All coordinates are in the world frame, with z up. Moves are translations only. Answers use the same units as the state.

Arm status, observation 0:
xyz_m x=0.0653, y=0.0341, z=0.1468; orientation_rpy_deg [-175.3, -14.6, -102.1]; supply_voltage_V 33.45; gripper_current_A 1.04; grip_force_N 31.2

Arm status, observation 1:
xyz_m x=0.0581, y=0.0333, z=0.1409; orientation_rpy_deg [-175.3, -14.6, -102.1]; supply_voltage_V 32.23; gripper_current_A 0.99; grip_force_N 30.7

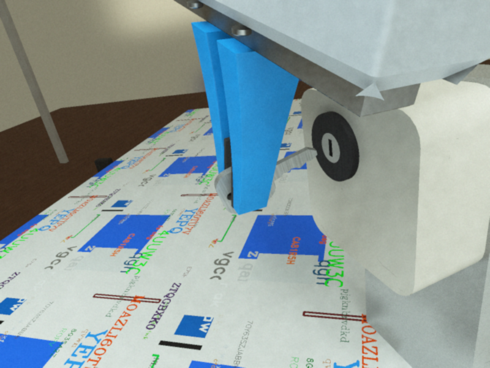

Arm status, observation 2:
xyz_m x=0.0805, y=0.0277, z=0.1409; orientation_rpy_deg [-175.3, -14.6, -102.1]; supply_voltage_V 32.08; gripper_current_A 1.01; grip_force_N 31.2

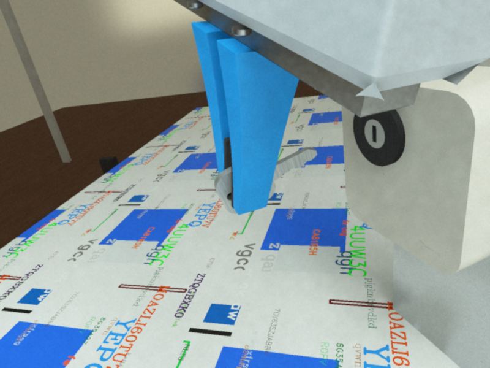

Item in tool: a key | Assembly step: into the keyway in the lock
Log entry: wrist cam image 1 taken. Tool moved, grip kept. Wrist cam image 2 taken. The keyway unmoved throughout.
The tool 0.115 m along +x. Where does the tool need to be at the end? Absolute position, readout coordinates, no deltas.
x=0.1955, y=0.0277, z=0.1409

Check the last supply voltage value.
32.08 V
